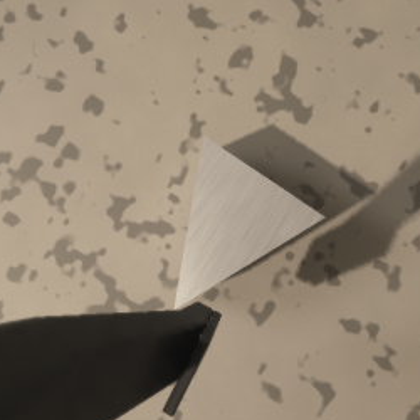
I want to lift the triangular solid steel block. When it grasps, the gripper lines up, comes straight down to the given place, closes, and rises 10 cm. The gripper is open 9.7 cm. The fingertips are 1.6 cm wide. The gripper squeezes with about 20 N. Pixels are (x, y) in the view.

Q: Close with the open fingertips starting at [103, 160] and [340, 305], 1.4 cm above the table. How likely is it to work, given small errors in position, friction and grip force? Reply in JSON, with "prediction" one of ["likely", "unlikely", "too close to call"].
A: {"prediction": "likely"}
